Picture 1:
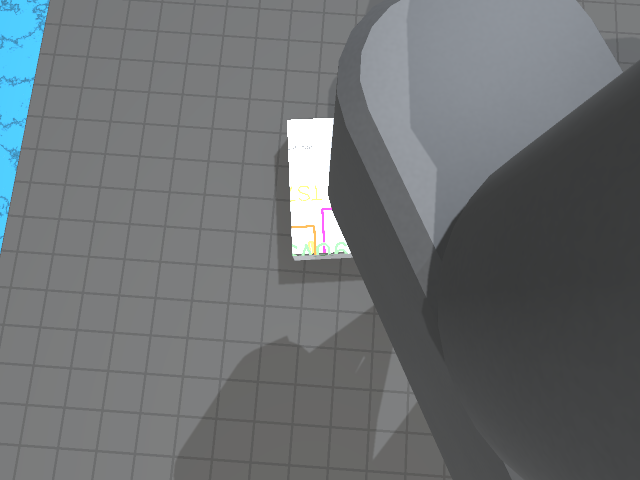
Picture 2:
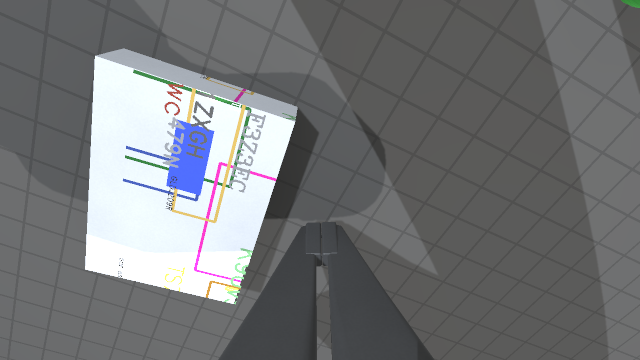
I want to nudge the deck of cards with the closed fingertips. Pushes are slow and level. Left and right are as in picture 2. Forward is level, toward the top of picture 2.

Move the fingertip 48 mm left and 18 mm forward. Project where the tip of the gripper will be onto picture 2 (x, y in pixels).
(212, 195)

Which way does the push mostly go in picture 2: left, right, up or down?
left

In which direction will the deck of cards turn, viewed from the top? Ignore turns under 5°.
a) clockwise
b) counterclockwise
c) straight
c
